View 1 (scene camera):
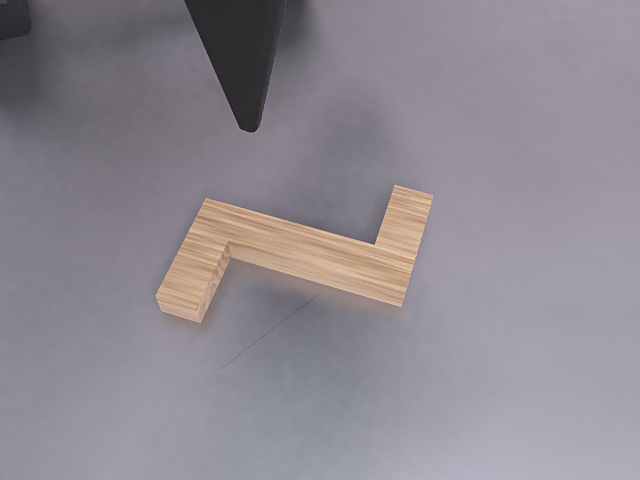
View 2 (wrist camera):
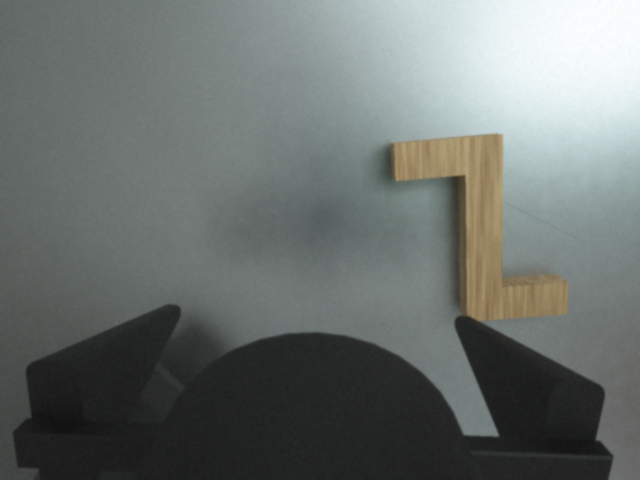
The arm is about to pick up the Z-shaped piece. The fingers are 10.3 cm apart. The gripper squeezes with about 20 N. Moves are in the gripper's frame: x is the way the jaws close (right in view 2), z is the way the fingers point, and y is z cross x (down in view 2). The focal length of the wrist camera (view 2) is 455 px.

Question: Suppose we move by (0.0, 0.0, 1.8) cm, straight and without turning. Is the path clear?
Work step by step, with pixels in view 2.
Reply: Path of the gripper's tip: (317, 317) to (318, 299)
Height above the table: 4.5 cm to 2.7 cm
Nothing is in the way.
Answer: Yes.
